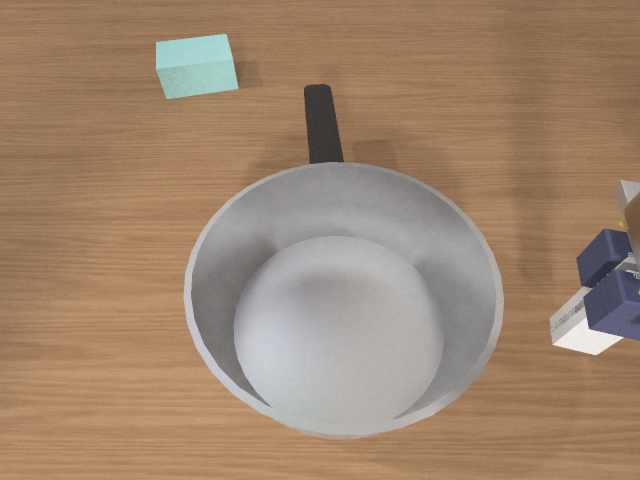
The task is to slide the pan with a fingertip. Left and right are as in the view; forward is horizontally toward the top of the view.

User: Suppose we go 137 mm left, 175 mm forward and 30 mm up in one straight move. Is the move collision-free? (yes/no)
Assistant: no
